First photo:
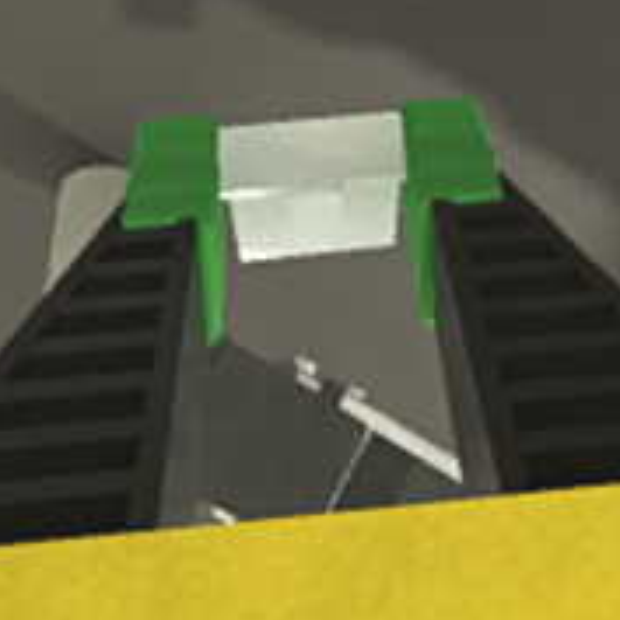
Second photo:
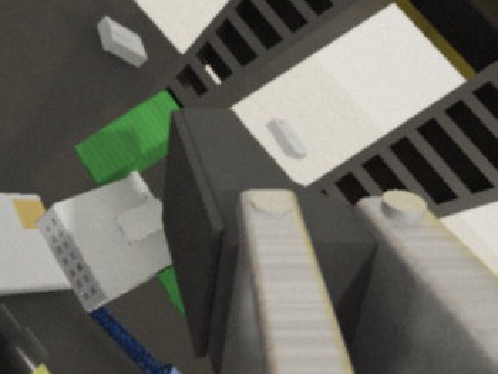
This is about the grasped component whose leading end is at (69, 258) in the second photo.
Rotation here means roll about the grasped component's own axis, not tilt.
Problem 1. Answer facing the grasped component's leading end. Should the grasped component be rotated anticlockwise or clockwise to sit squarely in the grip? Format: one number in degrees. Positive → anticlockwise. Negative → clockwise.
1

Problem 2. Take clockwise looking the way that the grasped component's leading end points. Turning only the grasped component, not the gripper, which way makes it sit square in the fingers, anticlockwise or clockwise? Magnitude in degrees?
Clockwise, 1°

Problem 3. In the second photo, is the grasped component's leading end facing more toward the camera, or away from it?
Toward
